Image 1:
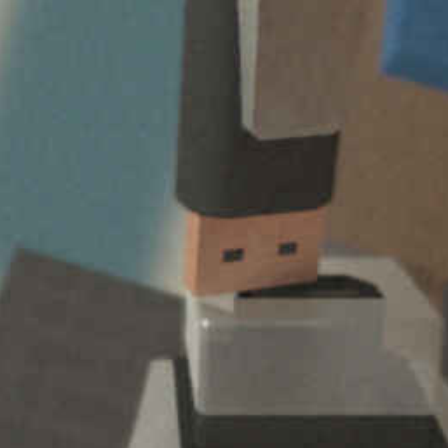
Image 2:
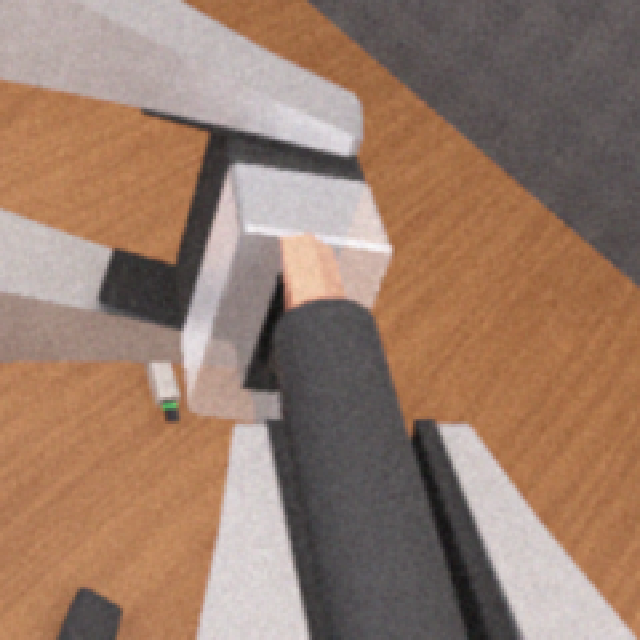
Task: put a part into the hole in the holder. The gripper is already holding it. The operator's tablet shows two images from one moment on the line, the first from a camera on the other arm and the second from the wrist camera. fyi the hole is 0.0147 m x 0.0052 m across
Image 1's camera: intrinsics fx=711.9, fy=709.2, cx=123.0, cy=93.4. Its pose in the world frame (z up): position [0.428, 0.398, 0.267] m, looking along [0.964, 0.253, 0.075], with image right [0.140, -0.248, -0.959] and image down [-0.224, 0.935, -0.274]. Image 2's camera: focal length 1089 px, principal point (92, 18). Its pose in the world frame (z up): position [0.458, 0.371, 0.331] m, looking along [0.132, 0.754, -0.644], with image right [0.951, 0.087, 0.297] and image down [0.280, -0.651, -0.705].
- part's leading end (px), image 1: (247, 280)
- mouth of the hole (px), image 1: (306, 286)
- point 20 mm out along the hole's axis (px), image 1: (318, 100)
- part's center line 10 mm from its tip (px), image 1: (254, 190)
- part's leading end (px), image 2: (309, 291)
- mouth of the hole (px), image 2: (286, 336)
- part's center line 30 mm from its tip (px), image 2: (379, 603)
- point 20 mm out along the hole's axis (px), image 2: (324, 519)
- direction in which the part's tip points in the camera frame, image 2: [0.02, -0.48, 0.87]
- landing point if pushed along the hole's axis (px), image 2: (309, 288)
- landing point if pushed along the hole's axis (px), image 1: (246, 283)
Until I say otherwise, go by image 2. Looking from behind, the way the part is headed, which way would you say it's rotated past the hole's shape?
Counterclockwise.
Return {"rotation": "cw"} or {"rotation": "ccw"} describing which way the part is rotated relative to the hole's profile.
{"rotation": "ccw"}
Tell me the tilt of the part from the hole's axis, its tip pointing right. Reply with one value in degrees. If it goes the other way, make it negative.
+1
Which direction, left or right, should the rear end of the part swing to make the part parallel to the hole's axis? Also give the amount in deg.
right, 1 deg
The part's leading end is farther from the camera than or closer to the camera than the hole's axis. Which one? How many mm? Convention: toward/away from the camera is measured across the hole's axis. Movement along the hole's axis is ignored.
closer, 5.3 mm
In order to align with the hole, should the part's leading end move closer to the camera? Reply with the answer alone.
no
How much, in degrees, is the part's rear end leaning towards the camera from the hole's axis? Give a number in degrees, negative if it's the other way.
-2
